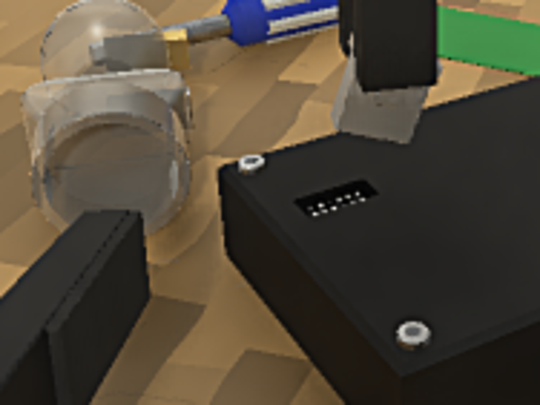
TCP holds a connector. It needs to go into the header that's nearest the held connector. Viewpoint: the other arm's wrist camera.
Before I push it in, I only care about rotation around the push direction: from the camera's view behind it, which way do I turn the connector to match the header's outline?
Counterclockwise
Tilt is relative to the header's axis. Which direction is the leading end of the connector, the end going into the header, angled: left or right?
left
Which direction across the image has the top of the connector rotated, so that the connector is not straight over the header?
Right
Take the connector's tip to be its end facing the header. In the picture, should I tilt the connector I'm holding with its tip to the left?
No
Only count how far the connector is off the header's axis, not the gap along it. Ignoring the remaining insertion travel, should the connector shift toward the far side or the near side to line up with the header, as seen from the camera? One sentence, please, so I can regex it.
It should shift toward the near side.
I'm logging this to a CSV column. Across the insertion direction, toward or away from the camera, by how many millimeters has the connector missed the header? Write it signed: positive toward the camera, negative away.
-3
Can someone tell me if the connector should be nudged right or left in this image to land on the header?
It should be nudged left.
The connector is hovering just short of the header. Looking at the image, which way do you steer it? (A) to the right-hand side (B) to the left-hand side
B
